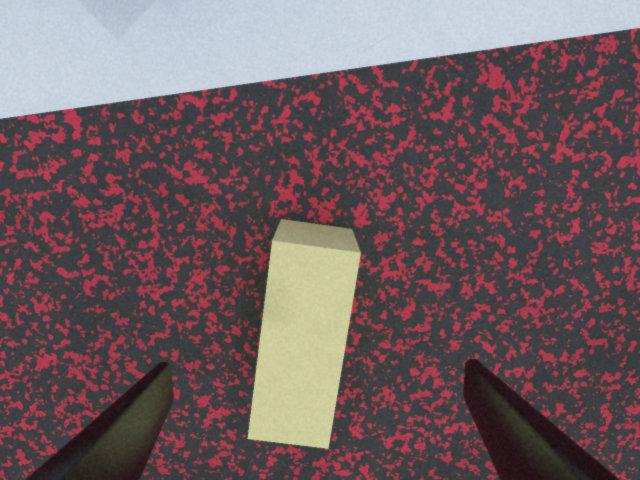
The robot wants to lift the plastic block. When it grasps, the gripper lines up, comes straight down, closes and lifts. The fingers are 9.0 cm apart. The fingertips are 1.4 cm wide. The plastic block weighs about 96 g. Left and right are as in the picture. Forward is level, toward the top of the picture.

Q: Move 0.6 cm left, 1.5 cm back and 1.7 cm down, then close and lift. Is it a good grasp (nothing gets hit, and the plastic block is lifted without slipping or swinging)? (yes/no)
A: no

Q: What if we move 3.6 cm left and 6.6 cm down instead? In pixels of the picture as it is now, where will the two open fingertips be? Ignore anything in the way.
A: (134, 306) and (338, 304)
